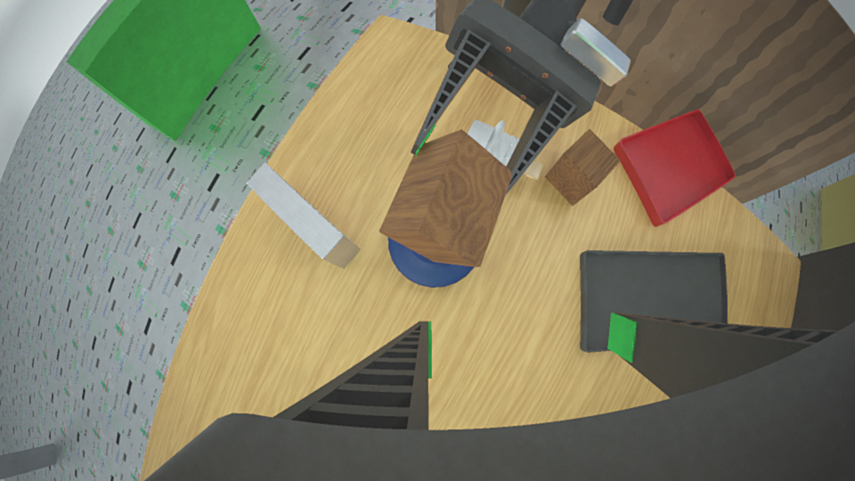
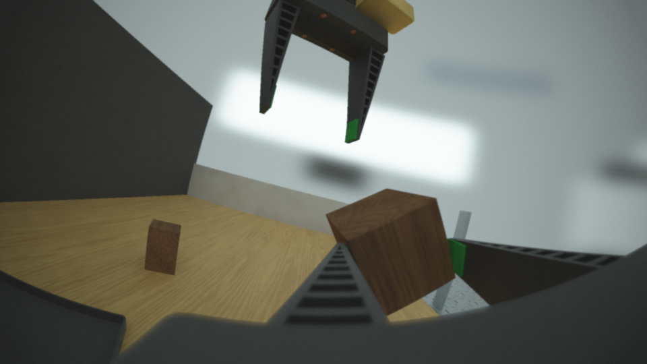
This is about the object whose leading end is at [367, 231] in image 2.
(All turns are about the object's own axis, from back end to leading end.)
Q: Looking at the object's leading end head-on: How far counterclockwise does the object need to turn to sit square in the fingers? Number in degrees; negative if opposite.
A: 21
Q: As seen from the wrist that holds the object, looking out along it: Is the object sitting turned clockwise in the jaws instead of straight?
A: no
